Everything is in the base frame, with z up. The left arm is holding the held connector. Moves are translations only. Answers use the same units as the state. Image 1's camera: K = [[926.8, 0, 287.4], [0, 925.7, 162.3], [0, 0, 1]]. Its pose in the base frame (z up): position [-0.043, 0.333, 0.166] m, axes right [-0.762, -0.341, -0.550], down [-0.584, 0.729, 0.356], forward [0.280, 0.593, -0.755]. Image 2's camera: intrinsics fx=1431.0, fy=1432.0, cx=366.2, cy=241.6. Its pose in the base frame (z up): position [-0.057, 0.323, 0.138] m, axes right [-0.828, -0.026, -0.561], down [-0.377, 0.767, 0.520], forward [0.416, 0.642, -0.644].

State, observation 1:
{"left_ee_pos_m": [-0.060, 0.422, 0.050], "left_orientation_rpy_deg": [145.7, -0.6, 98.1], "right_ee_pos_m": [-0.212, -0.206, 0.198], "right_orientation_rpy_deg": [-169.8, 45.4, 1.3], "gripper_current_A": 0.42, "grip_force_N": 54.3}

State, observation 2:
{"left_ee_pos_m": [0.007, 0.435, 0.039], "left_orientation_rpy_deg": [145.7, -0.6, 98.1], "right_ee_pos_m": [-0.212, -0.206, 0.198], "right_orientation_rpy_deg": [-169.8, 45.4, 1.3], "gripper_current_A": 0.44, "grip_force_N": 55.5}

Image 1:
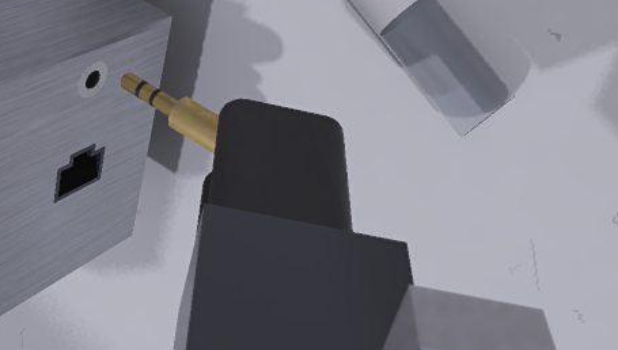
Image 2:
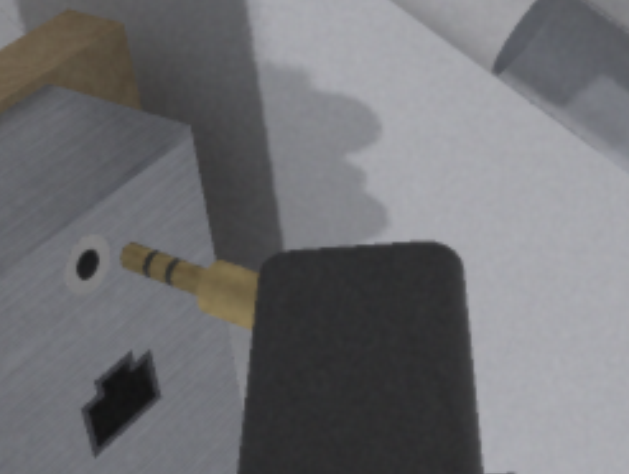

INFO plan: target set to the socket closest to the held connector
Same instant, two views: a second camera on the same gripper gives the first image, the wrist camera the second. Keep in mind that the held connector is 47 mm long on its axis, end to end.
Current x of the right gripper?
-0.212
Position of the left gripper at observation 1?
[-0.060, 0.422, 0.050]
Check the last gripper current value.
0.44 A
